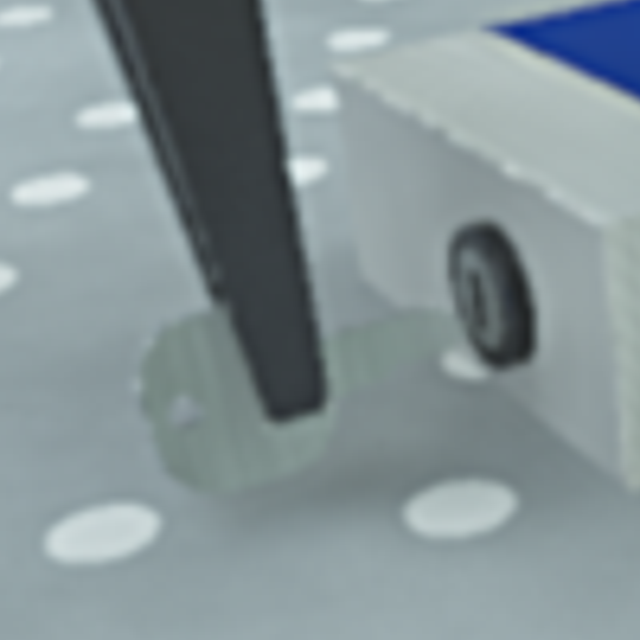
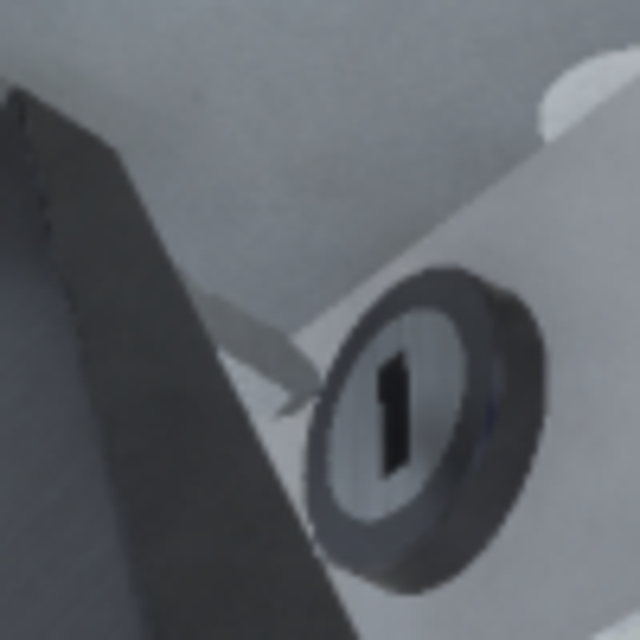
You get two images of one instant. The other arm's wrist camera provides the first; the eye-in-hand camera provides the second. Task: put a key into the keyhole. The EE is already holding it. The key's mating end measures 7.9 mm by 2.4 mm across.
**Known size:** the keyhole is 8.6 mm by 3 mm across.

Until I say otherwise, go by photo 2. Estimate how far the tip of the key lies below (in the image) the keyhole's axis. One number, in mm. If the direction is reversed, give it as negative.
1.0
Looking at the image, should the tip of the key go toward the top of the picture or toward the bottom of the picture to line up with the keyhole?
up
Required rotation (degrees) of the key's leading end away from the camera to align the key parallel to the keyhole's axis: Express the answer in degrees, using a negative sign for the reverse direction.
-2.0
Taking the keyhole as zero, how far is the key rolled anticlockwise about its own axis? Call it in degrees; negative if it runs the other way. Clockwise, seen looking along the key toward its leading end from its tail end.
17.9
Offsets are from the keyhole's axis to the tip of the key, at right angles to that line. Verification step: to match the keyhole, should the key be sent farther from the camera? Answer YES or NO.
NO
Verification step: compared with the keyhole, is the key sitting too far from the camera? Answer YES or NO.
YES
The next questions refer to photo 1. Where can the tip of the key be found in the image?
(462, 328)
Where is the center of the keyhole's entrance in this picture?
(478, 299)
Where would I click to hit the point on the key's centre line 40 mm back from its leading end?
(162, 417)
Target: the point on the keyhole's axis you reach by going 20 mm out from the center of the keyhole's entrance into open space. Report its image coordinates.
(338, 339)
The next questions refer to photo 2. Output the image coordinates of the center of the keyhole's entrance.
(394, 413)
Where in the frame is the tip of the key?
(307, 388)
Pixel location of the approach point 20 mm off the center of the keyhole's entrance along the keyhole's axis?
(135, 287)
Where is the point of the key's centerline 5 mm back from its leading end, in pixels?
(248, 352)
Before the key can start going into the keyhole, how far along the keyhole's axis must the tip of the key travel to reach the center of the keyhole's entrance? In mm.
4.2 mm
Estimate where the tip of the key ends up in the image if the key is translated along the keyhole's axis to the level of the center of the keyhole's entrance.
(360, 414)
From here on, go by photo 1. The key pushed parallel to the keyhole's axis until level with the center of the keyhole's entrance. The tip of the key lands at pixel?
(491, 319)
